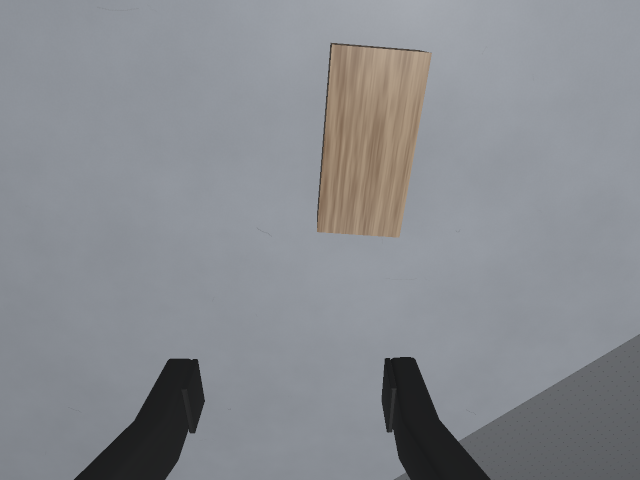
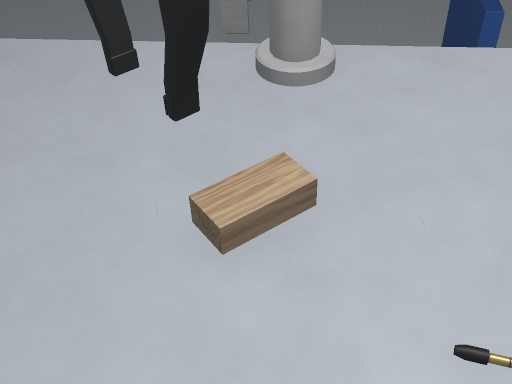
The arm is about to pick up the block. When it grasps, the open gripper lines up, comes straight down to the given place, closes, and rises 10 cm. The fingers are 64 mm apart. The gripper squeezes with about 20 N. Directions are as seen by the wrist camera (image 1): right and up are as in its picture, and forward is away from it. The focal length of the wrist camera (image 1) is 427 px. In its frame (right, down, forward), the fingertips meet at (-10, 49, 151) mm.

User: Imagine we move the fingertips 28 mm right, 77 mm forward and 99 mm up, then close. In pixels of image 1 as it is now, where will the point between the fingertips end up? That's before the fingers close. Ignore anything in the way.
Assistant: (354, 147)

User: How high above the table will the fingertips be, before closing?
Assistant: 14 mm

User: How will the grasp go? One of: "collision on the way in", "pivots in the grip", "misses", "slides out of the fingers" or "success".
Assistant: success
